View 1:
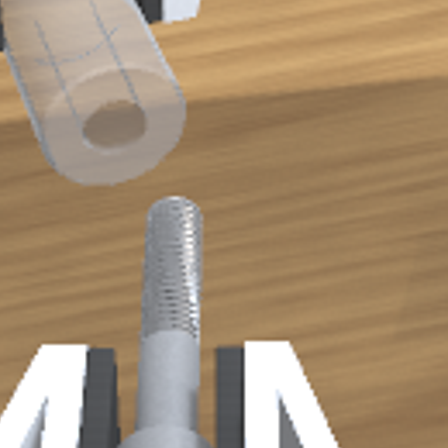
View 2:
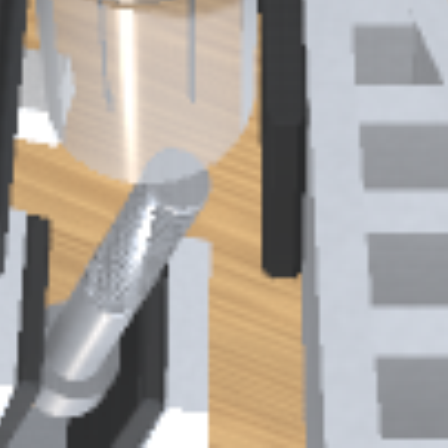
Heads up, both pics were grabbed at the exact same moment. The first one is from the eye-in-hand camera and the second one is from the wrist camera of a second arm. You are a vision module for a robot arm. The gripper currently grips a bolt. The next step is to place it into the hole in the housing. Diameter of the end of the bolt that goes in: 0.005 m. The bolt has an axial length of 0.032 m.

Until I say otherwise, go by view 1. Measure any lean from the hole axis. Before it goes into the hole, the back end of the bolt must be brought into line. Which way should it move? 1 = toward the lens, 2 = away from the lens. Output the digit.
2

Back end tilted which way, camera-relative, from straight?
Toward the camera.

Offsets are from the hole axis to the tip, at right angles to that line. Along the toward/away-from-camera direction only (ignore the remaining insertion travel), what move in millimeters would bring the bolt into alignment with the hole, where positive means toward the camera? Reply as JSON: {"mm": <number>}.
{"mm": 1}

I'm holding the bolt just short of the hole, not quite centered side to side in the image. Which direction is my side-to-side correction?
Leftward.

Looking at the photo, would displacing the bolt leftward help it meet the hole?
Yes

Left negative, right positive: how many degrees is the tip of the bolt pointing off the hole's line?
17°

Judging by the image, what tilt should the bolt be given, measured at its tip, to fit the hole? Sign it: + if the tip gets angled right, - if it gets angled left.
-17°
